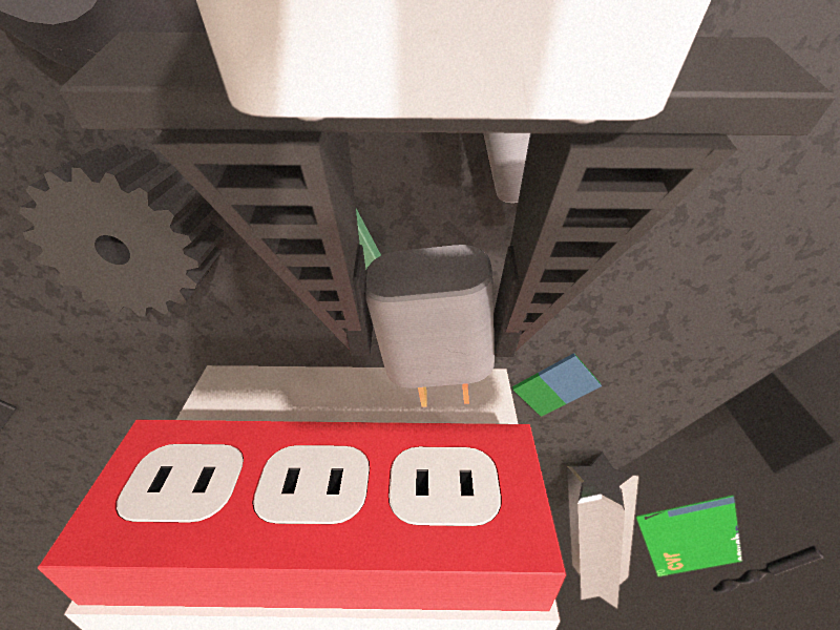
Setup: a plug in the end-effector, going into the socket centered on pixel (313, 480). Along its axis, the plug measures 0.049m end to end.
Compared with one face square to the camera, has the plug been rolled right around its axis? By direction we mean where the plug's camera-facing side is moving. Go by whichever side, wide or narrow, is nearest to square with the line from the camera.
No

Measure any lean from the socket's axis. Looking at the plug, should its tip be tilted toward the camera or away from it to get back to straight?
toward

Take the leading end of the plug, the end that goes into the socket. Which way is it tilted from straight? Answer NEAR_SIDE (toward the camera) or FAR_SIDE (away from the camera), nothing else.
FAR_SIDE

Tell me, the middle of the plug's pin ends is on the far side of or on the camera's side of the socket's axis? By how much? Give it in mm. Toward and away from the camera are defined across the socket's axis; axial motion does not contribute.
14.0 mm to the far side

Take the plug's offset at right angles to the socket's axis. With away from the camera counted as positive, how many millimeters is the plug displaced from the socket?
14.0 mm

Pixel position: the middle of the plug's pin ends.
(445, 397)

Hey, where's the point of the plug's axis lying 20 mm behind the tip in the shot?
(438, 353)

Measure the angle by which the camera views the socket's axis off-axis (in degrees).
35.0

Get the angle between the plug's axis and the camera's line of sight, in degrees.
37.1

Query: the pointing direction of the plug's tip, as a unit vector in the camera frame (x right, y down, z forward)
[0.13, 0.73, 0.67]

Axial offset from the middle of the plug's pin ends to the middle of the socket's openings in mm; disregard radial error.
14.4 mm

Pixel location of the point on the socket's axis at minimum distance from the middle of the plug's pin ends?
(305, 449)

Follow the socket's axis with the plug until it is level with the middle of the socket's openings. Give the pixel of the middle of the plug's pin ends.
(443, 428)
